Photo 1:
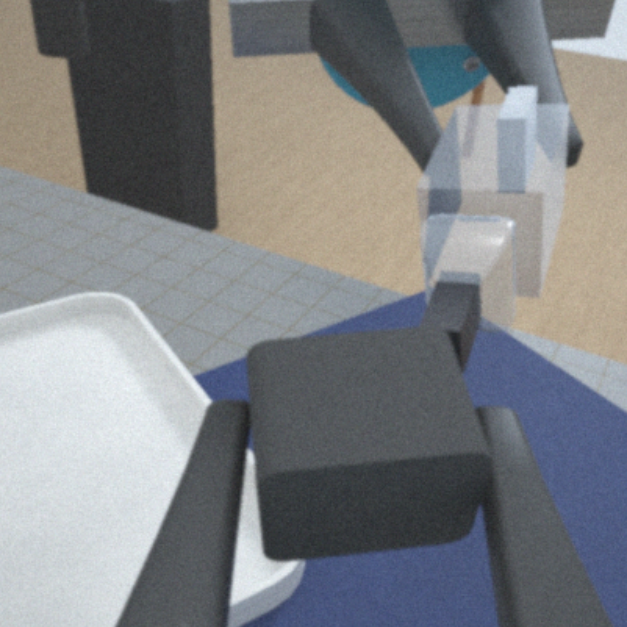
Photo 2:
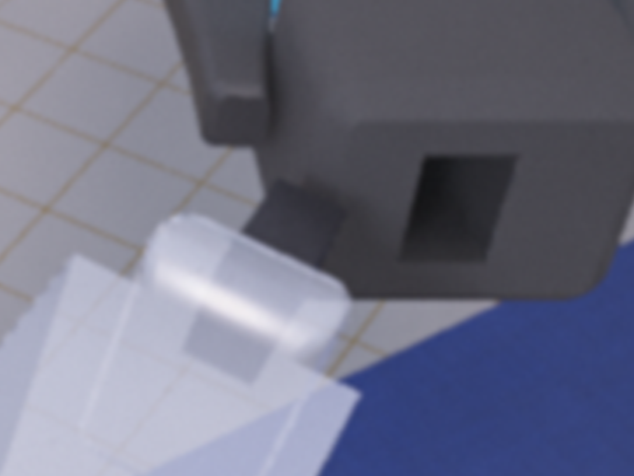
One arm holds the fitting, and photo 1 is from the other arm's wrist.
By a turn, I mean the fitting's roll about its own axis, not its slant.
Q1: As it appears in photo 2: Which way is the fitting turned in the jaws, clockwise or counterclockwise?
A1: Clockwise

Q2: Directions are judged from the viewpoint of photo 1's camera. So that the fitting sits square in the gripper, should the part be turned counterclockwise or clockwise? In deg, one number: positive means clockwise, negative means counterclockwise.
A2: 11.4

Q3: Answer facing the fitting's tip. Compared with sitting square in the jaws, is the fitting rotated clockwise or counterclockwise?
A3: Counterclockwise
